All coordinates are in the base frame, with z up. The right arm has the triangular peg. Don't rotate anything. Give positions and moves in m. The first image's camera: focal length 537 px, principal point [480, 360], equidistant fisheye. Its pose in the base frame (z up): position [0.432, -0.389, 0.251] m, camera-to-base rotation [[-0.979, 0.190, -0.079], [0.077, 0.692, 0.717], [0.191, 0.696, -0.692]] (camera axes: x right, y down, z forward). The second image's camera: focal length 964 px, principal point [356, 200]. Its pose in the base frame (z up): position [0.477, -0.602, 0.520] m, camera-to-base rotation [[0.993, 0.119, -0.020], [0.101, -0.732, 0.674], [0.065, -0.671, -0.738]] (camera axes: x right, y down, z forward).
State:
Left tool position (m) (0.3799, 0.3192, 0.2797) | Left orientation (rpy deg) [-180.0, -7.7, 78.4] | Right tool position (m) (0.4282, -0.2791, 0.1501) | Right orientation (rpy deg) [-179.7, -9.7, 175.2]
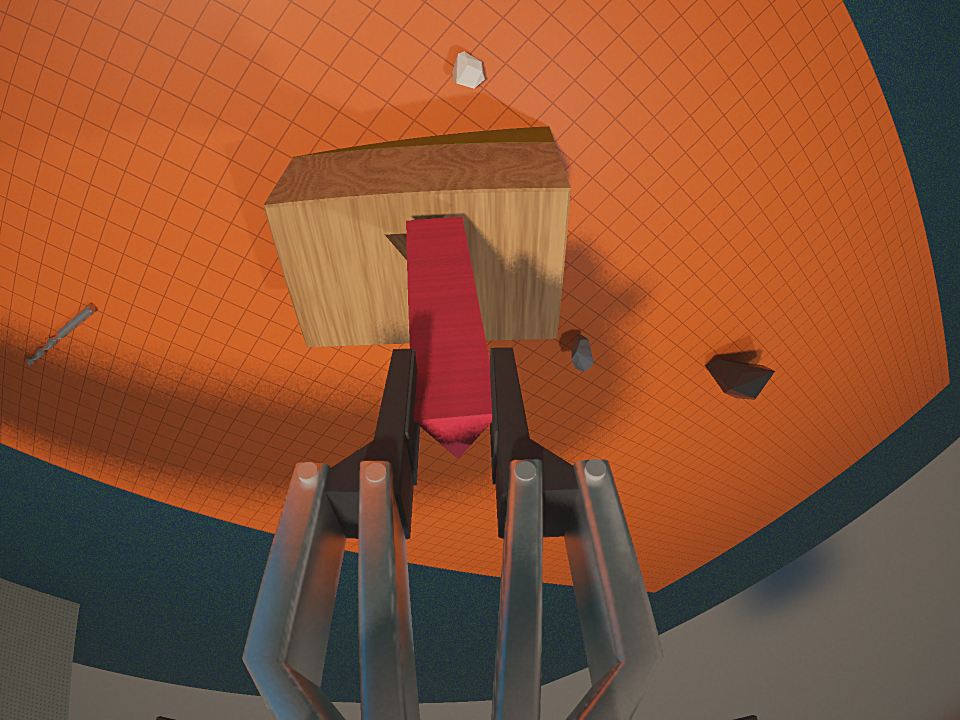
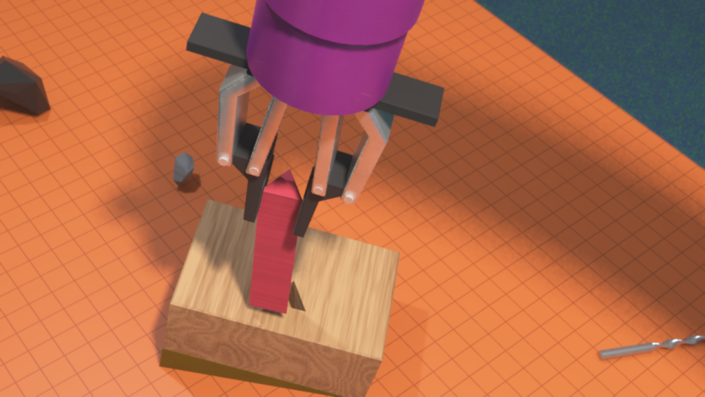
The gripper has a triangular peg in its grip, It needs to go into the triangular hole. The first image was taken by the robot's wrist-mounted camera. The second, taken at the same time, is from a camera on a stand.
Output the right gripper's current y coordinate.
-0.2791
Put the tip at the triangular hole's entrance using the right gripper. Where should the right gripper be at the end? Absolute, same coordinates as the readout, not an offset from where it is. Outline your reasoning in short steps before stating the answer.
Now at (0.4282, -0.2791, 0.1501)
Move by (0.0096, 0.0105, -0.0088)
x: 0.4282 + 0.0096 = 0.4378
y: -0.2791 + 0.0105 = -0.2686
z: 0.1501 - 0.0088 = 0.1413
Answer: (0.4378, -0.2686, 0.1413)
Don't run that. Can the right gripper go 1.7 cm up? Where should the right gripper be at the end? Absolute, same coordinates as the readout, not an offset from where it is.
(0.4282, -0.2791, 0.1671)
